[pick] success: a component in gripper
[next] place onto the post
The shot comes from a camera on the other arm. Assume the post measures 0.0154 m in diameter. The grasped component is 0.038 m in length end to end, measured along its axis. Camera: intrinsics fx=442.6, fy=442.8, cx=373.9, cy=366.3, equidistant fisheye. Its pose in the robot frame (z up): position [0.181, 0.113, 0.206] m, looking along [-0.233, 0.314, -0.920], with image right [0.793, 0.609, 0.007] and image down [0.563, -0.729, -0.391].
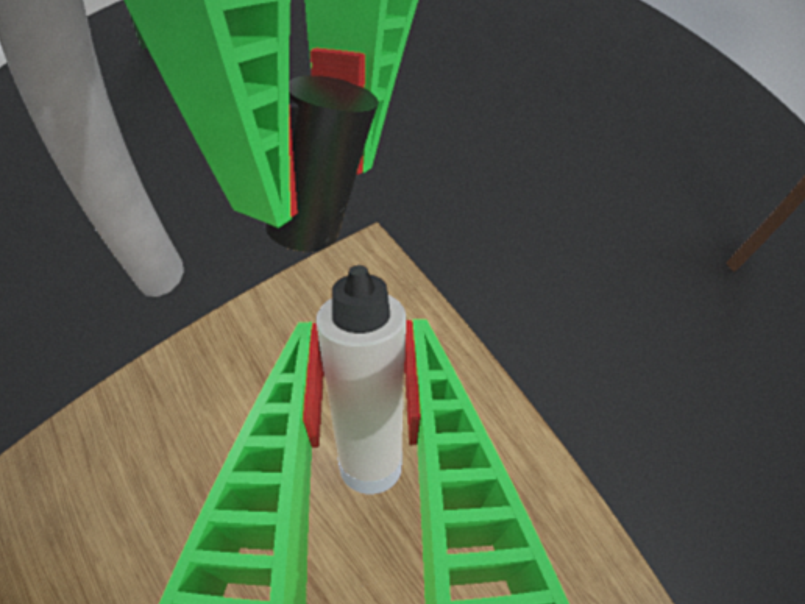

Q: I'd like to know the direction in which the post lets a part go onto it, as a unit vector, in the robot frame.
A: [0.25, -0.27, -0.93]
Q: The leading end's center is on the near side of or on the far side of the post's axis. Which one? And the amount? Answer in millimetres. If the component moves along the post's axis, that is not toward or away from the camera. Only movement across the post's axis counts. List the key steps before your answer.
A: Leading end at x=301, y=227, post at x=358, y=269
Gap along the axis ≈ 5.3 mm
Pushed straight on, it lands at x=304, y=244
Its miss has a component of 30.7 px to the far side
Scale that way ≈ 2.02 px/mm
Offset = 30.7 / 2.02 = 15.2 mm
Answer: 15.2 mm to the far side
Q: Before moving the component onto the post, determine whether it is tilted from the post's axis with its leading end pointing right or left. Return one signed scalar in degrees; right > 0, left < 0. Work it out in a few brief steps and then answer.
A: Leading end at x=301, y=227
30 mm back along its center line: x=325, y=124
If it were straight, that would be at x=288, y=115
The difference has a component of 36.5 px right
At about 4.51 px/mm, that's 36.5 / 4.51 = 8.1 mm
Its rear end leans asin(8.1 / 30) = 16° that way, so its leading end points left
Answer: -16
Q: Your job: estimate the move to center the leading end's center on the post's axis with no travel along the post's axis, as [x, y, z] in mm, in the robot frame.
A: [19.1, -0.7, 5.3]
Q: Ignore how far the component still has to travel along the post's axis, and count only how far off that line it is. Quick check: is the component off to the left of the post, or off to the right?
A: It's off to the left.
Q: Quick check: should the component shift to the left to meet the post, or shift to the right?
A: It should shift to the right.
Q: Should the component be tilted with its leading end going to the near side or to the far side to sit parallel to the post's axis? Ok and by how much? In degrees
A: 12° to the near side
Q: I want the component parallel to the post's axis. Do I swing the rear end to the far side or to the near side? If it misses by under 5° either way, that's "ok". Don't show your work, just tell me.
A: Far side
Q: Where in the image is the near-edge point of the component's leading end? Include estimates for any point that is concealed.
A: x=300, y=252
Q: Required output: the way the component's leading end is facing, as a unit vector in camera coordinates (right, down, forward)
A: [-0.27, 0.55, 0.79]
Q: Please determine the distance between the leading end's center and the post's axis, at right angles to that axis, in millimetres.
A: 19.9
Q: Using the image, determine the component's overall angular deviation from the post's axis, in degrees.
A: 20
